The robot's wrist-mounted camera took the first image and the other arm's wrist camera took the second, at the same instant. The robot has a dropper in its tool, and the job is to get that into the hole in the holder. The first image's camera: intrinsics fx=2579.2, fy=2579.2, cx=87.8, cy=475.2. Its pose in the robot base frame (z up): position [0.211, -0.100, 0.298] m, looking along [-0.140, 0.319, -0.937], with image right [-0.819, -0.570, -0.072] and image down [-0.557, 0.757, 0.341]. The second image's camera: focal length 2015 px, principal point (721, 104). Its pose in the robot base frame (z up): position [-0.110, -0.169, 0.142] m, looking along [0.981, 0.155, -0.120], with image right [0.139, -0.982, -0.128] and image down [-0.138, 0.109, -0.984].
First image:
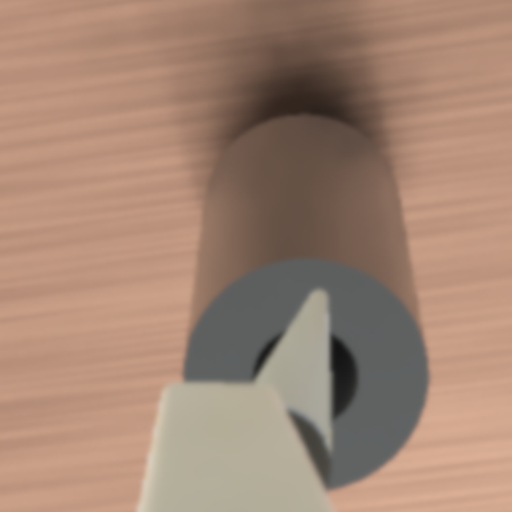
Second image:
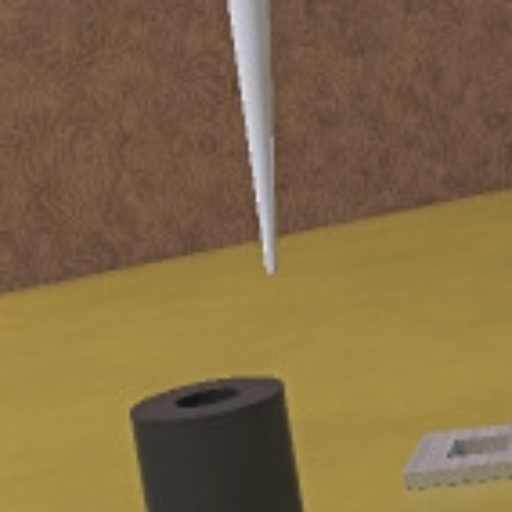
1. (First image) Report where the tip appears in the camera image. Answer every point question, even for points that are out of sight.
(318, 298)

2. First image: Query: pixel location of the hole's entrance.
(305, 377)

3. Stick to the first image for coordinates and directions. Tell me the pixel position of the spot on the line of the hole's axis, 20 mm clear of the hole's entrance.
(307, 450)

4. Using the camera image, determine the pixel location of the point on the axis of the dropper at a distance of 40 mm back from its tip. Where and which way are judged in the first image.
(287, 409)

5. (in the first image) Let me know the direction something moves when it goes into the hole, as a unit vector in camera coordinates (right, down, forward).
[0.07, -0.34, 0.94]

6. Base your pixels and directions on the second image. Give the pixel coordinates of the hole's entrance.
(207, 397)

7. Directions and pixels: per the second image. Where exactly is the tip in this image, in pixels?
(272, 272)

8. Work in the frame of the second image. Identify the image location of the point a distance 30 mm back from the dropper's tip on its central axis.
(254, 73)

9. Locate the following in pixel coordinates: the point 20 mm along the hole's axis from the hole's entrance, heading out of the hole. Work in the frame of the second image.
(185, 266)

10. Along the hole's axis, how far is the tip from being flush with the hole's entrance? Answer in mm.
16.6 mm

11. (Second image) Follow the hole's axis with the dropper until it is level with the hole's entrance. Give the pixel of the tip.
(289, 379)

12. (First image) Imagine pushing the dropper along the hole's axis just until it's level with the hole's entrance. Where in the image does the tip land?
(316, 247)

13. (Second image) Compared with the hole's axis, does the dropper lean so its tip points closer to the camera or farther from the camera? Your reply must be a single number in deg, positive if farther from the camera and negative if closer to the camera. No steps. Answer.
-5

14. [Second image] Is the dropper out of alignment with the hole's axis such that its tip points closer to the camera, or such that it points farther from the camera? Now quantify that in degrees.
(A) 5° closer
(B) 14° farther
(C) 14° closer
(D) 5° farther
A

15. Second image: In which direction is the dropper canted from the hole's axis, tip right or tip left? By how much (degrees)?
Left, 4°

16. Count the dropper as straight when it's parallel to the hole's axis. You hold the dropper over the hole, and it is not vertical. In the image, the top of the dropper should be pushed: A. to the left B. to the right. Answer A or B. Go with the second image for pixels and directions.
A

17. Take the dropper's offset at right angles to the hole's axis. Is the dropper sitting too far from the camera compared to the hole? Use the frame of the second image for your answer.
Yes

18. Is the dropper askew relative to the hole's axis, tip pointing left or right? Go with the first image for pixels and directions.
Right

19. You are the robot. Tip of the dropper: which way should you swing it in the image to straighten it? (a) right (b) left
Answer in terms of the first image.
b

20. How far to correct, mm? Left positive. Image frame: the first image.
1.4 mm
